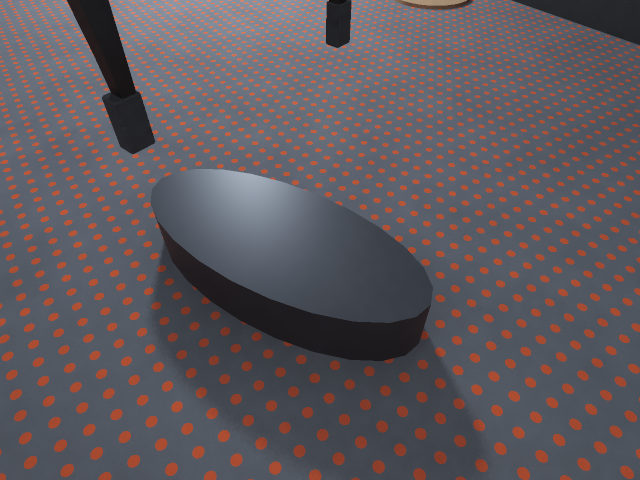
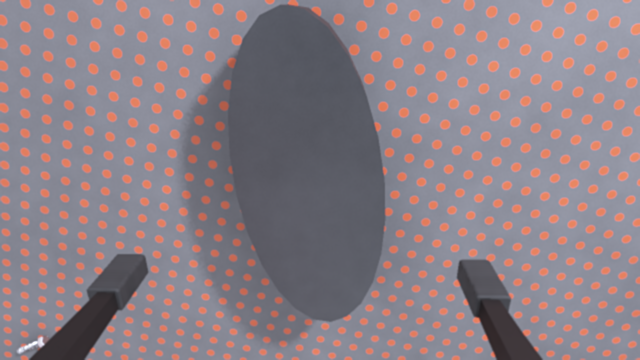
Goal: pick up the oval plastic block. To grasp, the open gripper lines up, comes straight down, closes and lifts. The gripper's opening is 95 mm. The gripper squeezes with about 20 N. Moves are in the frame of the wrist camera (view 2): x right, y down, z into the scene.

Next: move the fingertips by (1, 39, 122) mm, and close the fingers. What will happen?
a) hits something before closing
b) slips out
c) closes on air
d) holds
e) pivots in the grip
b
